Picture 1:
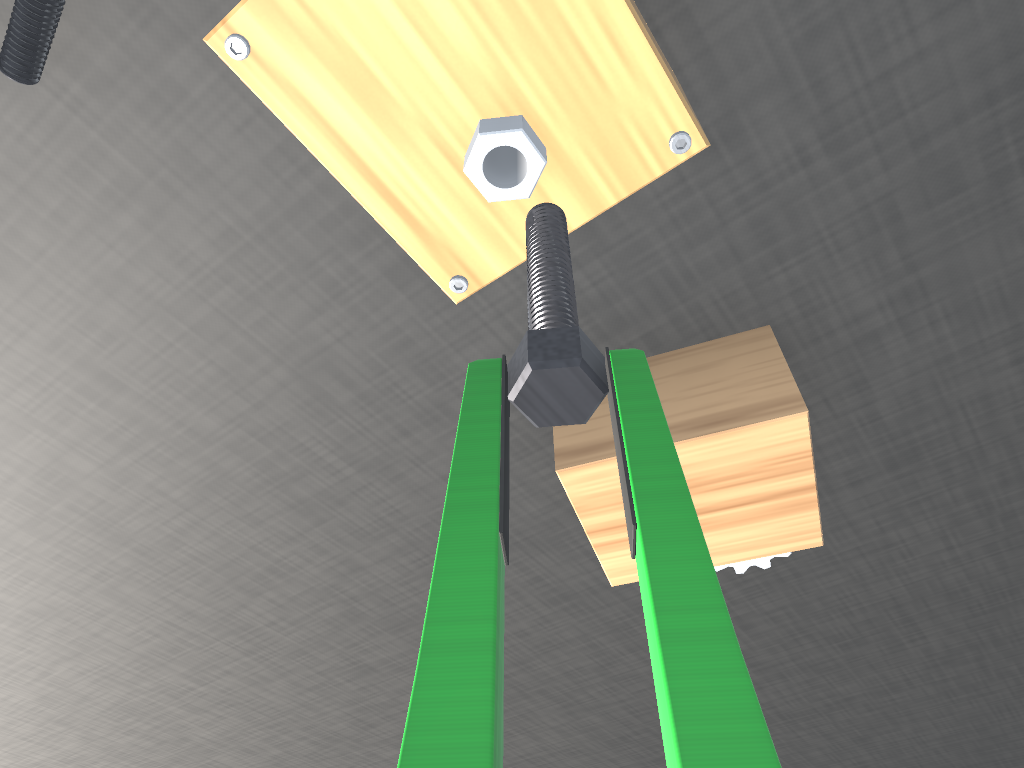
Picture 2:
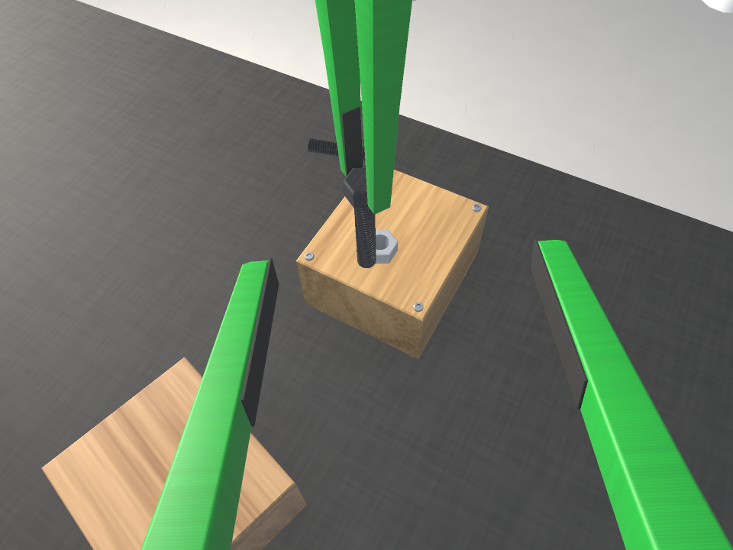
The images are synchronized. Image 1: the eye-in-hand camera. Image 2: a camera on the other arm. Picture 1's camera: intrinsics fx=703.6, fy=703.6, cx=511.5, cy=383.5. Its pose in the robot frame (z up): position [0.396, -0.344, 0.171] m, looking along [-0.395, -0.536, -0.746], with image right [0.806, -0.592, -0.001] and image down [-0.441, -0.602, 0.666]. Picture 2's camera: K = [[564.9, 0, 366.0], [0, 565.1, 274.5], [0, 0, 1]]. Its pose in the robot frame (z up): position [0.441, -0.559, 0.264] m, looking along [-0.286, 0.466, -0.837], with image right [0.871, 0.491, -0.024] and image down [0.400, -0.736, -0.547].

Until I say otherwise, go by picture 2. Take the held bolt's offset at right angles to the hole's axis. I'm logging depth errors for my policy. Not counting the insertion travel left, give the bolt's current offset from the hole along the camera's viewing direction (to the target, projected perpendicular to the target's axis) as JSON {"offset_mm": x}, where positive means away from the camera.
{"offset_mm": -14}

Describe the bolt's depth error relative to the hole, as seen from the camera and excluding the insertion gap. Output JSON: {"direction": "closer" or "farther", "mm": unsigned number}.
{"direction": "closer", "mm": 14}

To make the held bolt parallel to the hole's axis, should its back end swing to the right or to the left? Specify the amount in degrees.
0.0 deg

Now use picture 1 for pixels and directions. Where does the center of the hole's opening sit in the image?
(504, 167)

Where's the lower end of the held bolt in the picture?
(545, 220)

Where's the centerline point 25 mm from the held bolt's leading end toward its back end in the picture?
(550, 278)

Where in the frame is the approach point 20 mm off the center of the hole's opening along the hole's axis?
(504, 209)

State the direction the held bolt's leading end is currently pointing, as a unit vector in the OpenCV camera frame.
[0.00, -0.67, 0.75]

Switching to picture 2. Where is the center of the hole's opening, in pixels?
(379, 242)

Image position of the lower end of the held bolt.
(366, 261)

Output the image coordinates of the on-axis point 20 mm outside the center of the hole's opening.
(379, 218)

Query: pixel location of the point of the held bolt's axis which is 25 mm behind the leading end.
(365, 231)

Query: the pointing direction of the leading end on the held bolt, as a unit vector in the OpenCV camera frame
[0.02, 0.55, 0.84]

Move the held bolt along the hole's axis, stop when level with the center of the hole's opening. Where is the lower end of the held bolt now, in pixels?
(366, 263)

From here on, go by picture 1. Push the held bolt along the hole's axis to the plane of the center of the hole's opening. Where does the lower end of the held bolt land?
(545, 215)

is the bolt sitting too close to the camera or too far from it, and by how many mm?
too far from the camera, 13 mm

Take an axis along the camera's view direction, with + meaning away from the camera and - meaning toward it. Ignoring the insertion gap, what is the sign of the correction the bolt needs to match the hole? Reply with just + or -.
-
